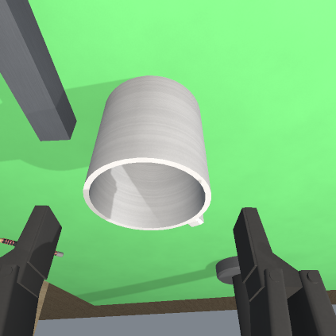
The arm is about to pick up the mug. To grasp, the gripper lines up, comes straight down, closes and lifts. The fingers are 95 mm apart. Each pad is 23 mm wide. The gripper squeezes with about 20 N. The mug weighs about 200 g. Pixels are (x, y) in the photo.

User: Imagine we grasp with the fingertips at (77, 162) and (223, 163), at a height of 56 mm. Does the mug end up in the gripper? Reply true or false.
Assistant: true
